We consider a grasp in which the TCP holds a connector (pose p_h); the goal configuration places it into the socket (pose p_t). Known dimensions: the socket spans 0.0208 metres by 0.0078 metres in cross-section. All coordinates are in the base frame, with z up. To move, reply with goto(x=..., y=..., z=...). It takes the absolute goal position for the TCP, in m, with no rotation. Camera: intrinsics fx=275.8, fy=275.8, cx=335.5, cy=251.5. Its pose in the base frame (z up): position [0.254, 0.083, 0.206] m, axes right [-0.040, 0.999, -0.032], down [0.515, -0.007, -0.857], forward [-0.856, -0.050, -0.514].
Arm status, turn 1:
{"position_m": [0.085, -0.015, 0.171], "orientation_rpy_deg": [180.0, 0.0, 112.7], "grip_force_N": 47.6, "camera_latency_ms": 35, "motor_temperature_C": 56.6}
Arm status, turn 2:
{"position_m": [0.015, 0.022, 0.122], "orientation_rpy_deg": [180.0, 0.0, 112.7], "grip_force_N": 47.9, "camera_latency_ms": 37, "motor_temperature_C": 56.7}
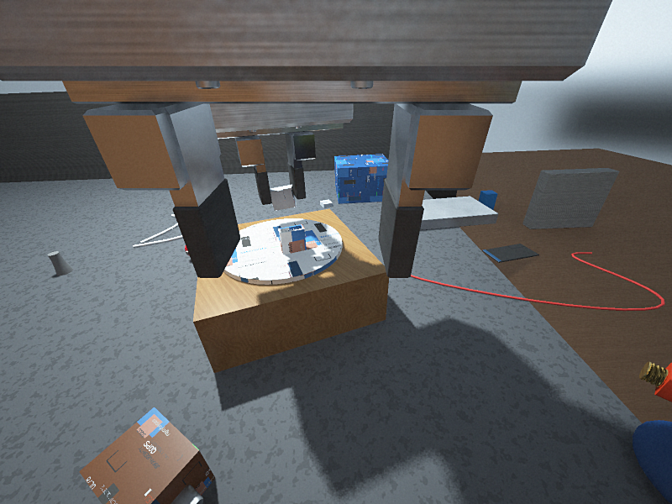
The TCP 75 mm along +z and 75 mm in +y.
goto(x=0.015, y=0.097, z=0.197)

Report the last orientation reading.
[180.0, 0.0, 112.7]
